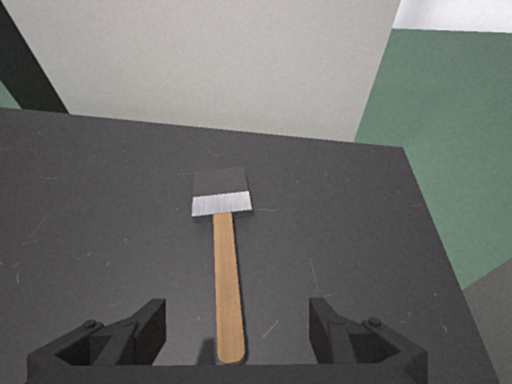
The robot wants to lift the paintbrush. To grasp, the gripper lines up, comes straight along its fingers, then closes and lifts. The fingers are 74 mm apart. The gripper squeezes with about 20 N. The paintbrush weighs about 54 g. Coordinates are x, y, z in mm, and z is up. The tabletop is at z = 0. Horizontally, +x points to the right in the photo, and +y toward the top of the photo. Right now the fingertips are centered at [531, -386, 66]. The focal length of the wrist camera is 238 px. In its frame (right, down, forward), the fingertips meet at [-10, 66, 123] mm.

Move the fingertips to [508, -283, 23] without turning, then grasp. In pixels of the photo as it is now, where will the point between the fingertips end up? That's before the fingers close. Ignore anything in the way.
[222, 215]

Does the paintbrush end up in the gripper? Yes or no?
No
